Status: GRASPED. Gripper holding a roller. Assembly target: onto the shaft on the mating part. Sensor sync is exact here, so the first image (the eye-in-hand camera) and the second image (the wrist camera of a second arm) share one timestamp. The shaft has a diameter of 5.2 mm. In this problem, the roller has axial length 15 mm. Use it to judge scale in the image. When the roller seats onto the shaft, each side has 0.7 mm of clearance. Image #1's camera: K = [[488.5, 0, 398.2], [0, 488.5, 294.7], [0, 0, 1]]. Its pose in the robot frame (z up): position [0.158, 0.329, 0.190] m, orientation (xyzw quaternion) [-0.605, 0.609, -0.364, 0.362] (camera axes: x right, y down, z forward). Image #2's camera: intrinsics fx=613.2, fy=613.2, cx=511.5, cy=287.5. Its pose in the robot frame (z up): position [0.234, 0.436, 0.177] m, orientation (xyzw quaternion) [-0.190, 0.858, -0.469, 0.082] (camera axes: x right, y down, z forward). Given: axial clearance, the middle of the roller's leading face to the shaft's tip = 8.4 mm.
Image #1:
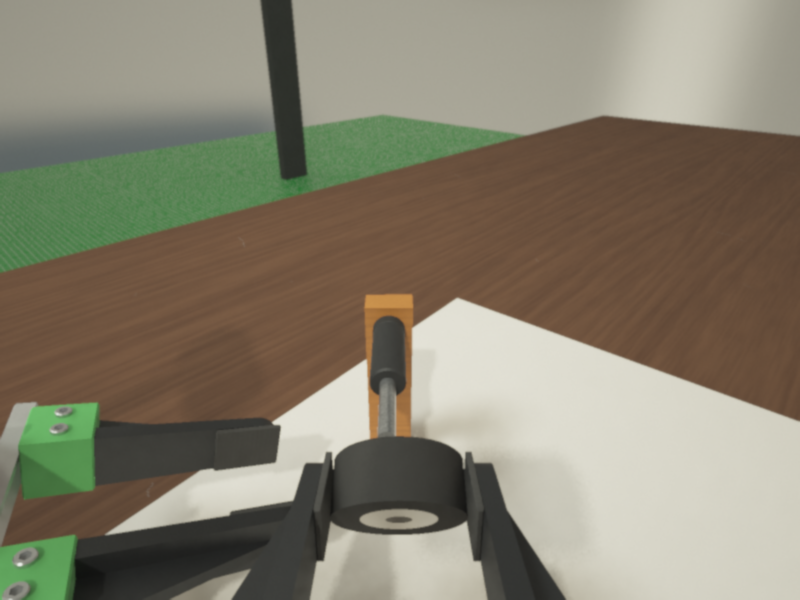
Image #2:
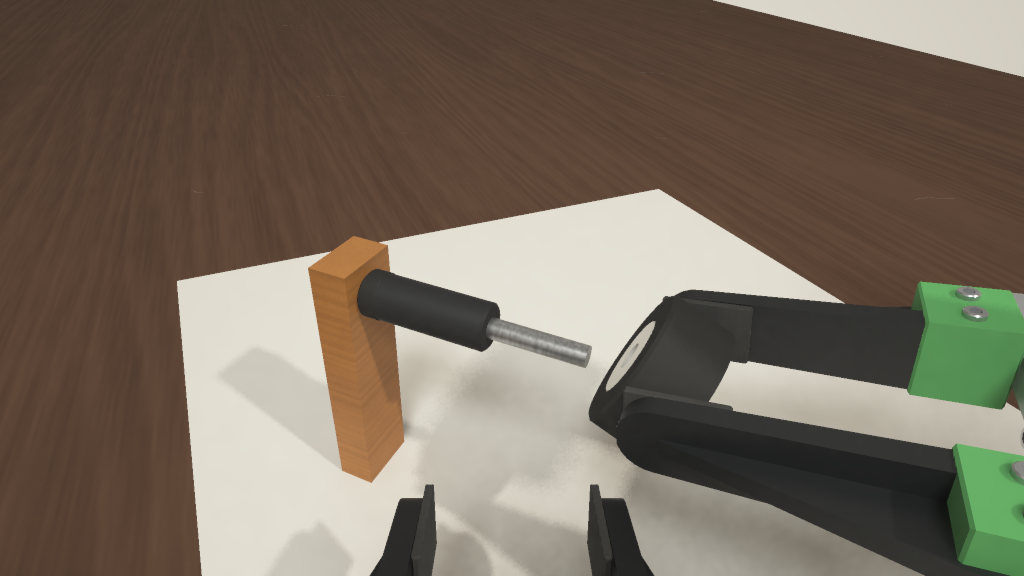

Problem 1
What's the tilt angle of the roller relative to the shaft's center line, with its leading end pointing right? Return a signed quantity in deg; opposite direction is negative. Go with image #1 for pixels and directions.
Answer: 0
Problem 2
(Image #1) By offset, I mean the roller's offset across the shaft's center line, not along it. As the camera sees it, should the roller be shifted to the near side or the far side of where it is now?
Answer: the far side
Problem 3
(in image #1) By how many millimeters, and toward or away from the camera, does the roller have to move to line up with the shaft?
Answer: 1.1 mm away from the camera.
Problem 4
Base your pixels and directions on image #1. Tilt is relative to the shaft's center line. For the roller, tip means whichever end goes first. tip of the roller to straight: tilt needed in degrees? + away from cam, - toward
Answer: +24°
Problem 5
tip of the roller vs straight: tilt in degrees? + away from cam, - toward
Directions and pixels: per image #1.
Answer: -24°
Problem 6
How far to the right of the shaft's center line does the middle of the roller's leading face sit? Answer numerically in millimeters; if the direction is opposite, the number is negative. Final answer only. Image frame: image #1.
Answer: +3.3
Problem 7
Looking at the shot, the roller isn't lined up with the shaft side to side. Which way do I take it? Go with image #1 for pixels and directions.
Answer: Left
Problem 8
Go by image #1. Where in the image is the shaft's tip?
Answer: (386, 438)
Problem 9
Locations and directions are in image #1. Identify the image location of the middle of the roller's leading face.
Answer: (398, 459)
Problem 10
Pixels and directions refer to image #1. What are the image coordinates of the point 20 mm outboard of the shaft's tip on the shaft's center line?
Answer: (385, 499)
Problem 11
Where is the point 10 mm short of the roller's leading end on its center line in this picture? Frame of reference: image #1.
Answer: (398, 499)
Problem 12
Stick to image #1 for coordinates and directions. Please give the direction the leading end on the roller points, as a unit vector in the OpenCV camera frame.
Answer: [-0.01, -0.79, 0.61]
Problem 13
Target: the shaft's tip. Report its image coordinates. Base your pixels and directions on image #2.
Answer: (588, 357)
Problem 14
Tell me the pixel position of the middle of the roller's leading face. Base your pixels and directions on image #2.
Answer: (629, 355)
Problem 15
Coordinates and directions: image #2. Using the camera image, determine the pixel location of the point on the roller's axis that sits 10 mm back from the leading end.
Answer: (668, 382)
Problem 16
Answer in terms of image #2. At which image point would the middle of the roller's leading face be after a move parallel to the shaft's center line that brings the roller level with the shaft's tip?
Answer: (593, 344)
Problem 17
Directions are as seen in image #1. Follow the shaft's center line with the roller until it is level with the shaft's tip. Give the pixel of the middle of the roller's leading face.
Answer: (398, 435)
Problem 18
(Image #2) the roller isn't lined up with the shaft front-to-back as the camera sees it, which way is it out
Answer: back, away from the camera
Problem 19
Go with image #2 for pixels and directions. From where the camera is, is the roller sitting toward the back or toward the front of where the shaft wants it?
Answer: back
